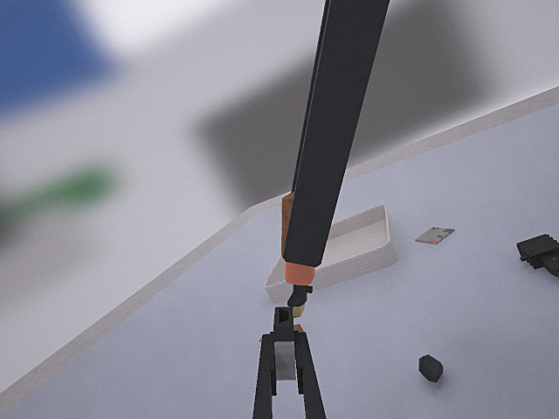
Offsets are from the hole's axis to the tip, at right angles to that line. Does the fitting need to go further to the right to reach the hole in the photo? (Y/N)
N
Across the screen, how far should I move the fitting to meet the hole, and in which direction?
6.7 mm to the left
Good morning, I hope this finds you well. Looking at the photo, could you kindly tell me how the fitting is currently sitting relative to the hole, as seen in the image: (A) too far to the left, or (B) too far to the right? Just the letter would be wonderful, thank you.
B
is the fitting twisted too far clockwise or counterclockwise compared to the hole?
clockwise
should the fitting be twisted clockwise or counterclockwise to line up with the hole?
counterclockwise
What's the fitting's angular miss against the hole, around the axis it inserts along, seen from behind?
16 degrees clockwise
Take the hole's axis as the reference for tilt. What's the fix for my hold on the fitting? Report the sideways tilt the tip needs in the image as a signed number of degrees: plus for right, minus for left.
3°
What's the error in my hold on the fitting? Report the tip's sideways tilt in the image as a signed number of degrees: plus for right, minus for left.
-3°
